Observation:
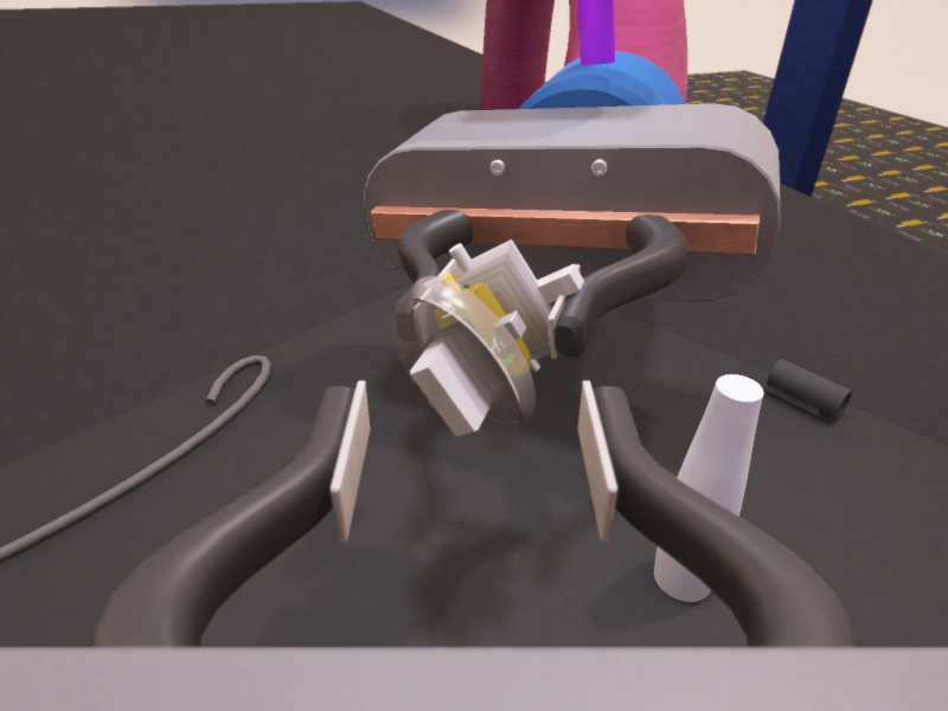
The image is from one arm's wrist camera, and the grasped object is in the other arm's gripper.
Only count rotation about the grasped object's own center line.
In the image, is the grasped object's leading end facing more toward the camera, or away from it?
toward
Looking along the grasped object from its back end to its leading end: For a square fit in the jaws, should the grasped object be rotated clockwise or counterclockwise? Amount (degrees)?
counterclockwise, 28.1°
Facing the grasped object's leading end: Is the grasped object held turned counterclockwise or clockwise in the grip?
counterclockwise
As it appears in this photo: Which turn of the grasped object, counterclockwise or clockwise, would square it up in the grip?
clockwise
